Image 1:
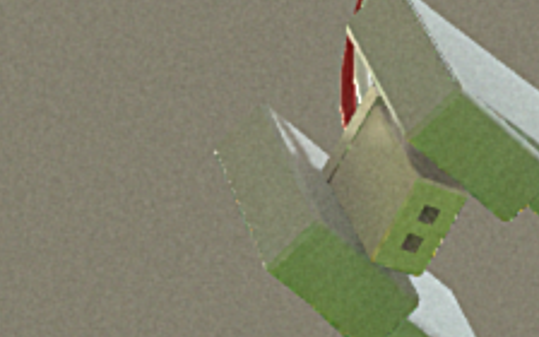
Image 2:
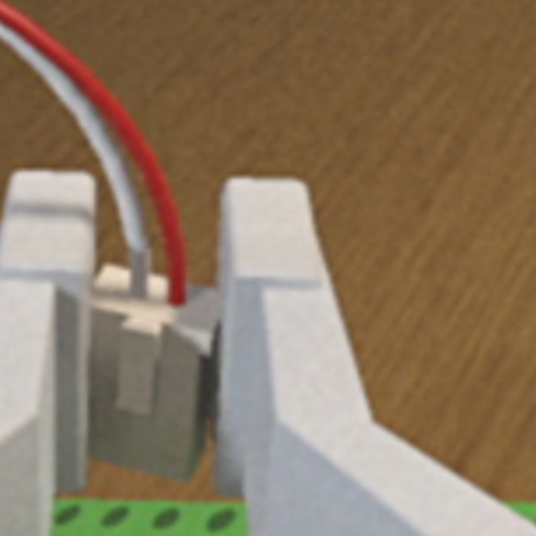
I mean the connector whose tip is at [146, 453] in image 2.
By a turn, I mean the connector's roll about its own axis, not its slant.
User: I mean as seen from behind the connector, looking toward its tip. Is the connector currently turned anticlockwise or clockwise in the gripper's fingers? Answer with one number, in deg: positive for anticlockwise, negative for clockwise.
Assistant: -18
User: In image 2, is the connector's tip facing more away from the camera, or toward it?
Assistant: away
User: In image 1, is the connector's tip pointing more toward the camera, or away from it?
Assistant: toward
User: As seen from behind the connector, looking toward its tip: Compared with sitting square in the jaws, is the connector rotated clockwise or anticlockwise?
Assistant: clockwise
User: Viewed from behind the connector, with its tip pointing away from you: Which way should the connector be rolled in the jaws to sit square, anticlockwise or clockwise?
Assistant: anticlockwise
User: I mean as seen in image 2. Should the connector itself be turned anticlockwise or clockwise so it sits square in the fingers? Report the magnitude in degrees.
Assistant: anticlockwise, 18°
